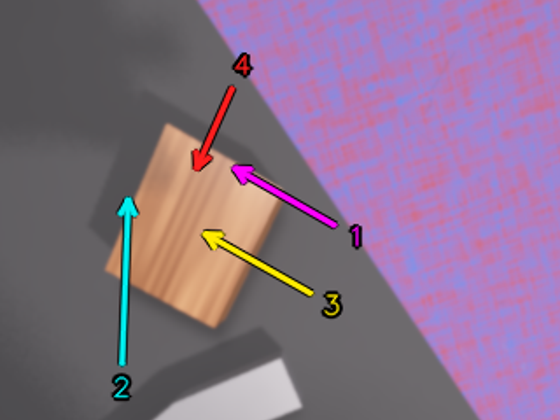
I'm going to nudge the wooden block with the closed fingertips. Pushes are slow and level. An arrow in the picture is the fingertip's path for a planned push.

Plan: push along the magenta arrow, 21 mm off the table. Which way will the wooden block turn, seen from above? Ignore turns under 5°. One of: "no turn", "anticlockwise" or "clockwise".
anticlockwise

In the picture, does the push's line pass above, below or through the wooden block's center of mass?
Above it

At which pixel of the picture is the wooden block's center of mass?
(199, 231)

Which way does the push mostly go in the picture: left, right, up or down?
left
